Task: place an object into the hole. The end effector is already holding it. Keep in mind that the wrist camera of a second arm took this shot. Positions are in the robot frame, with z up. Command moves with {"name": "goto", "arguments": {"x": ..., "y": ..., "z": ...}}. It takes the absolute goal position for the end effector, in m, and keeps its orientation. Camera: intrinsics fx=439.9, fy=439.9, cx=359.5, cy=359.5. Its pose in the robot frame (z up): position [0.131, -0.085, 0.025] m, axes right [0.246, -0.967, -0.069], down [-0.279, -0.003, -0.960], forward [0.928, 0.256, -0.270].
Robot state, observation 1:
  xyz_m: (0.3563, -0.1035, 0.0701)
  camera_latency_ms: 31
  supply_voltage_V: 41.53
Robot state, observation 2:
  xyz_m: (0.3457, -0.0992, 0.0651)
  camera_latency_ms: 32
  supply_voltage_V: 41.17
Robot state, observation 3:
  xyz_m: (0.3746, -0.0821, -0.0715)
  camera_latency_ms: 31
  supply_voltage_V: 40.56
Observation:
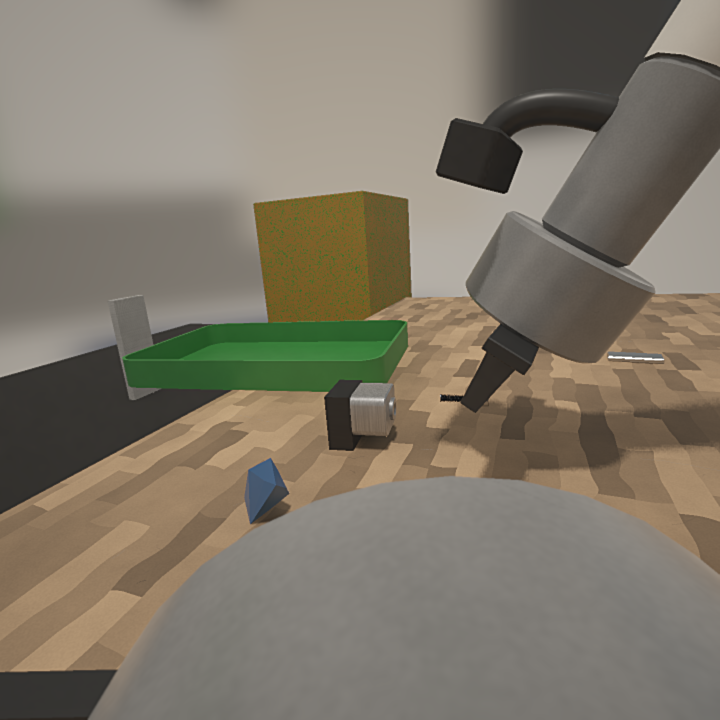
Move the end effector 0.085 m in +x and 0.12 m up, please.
{"name": "goto", "arguments": {"x": 0.4596, "y": -0.0821, "z": 0.0485}}
